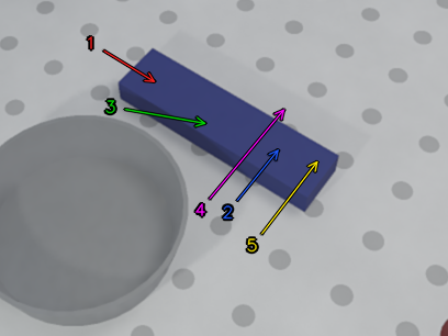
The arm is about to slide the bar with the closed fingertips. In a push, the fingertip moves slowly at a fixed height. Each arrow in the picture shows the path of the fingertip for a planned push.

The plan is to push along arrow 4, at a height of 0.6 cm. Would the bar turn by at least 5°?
Yes.
